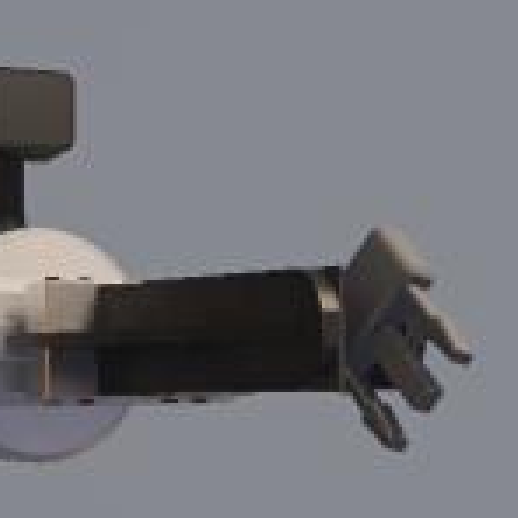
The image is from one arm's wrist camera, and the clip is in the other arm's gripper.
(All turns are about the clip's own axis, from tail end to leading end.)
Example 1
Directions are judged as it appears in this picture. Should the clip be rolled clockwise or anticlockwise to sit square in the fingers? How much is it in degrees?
Anticlockwise, 17.6°
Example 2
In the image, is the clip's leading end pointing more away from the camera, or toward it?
Toward
